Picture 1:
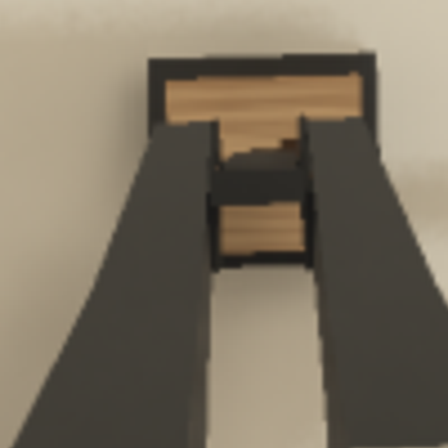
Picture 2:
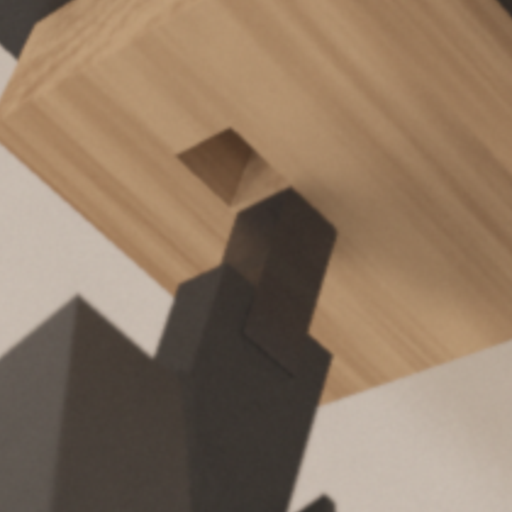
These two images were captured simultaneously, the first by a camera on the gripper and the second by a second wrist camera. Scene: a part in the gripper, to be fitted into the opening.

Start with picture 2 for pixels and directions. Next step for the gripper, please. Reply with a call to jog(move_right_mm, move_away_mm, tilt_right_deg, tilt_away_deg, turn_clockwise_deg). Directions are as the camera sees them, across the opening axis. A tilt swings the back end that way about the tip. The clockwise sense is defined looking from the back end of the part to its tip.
jog(-3.7, -1.6, -2, 0, 0)
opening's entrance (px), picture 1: (296, 155)
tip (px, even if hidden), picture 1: (266, 161)
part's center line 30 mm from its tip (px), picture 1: (260, 180)
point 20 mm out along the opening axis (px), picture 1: (301, 163)
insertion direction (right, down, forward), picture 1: [0.03, 0.07, 1.00]
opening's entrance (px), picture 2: (230, 168)
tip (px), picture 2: (289, 216)
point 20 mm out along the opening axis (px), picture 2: (107, 478)
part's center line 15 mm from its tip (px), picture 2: (216, 448)
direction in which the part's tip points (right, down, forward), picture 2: [0.26, -0.83, 0.49]
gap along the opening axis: 0 mm
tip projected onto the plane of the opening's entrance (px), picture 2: (290, 213)
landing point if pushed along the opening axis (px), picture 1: (266, 161)
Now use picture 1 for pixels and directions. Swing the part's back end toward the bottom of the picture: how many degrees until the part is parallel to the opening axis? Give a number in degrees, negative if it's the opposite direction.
-1
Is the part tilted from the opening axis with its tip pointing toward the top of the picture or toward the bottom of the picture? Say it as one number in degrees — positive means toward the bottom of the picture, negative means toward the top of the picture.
-1
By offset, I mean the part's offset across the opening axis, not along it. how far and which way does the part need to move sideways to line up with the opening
4 mm right
